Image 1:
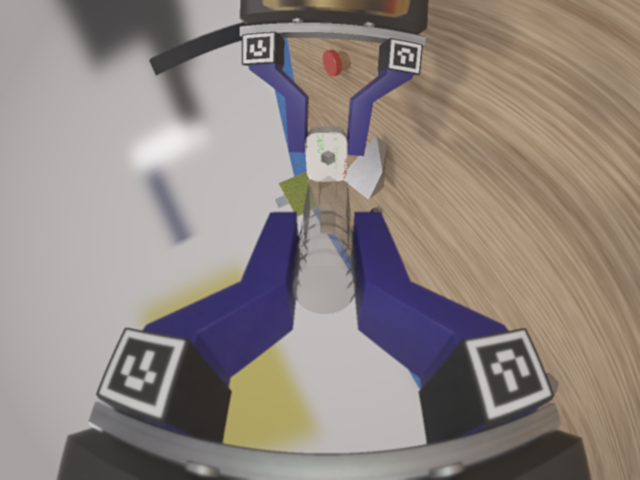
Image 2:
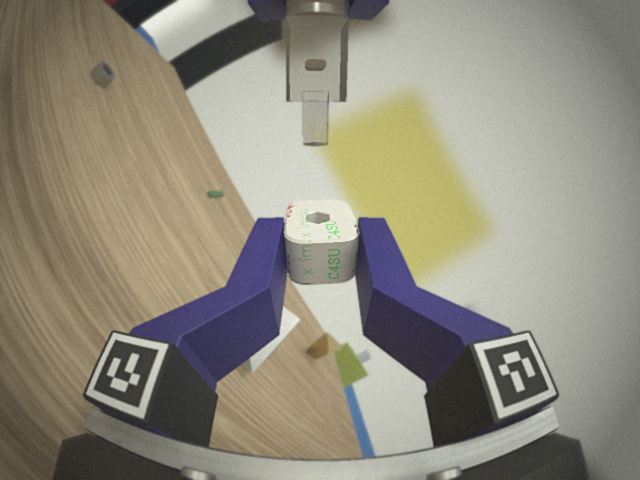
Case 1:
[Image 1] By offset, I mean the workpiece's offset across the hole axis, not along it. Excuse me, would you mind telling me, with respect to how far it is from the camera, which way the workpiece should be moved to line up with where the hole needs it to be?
Nearer the camera
